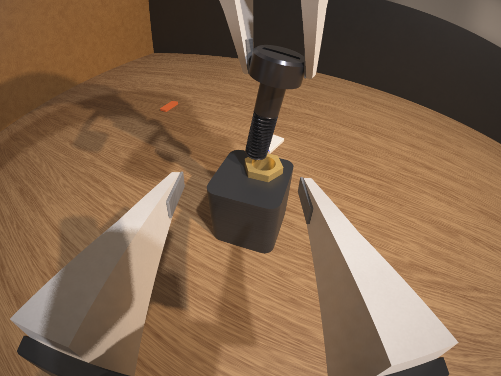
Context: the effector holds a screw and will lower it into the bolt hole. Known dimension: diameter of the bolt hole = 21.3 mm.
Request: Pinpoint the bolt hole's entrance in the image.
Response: [263, 163]
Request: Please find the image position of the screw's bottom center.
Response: [256, 153]
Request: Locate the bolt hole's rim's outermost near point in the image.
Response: [263, 170]
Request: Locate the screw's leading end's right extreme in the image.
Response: [266, 154]
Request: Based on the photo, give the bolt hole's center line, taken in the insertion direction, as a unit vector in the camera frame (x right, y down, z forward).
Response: [-0.02, 0.73, 0.69]
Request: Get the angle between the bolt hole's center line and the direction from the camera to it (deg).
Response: 53°
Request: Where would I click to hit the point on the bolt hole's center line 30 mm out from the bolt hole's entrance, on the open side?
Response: [265, 133]
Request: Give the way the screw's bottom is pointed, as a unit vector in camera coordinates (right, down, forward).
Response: [-0.17, 0.65, 0.74]
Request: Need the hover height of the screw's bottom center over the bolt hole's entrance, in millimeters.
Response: 7.8 mm
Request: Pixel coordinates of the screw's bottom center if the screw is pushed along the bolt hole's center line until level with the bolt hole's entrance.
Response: [255, 160]
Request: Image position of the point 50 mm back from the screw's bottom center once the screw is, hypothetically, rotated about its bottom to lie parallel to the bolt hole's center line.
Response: [258, 100]
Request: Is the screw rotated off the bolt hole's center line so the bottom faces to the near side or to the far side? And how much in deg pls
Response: far side, 5°
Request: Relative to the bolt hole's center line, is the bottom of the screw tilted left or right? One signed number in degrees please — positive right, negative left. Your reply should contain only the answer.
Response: -9
